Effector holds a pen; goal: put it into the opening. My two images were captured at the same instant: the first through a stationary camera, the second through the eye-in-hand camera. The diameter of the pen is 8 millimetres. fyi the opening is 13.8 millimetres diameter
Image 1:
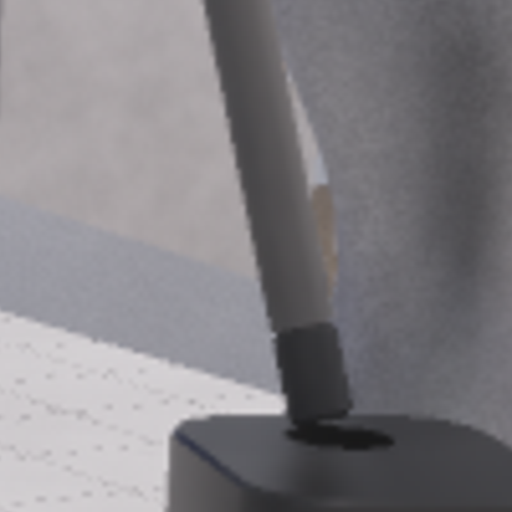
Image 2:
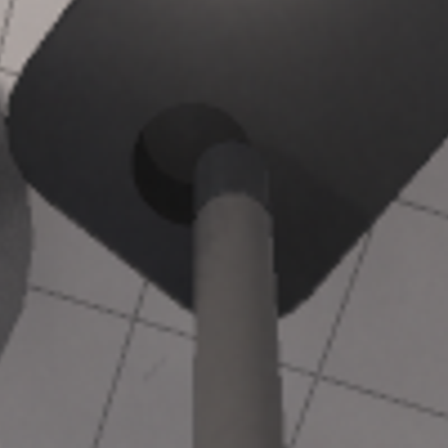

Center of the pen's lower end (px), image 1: x=322, y=422
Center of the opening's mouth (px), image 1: x=339, y=437
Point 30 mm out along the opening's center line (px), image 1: x=361, y=189
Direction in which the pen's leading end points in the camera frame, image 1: [0.22, 0.96, 0.16]
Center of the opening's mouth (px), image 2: x=193, y=165
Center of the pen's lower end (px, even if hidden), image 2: x=231, y=170
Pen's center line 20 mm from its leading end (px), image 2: x=234, y=272
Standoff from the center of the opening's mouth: 2 mm
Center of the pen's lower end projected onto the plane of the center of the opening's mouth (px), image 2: x=231, y=165
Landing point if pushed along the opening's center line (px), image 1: x=320, y=442
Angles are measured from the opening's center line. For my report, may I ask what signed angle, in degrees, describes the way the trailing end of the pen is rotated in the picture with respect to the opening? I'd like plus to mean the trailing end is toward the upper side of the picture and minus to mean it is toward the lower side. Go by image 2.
-19°
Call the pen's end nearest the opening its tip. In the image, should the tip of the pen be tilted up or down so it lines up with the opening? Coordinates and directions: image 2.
down
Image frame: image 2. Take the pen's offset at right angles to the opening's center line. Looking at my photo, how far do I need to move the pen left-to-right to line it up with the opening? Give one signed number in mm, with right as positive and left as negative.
-4 mm
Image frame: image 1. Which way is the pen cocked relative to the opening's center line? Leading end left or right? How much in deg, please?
17° right
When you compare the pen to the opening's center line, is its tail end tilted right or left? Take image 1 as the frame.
Left
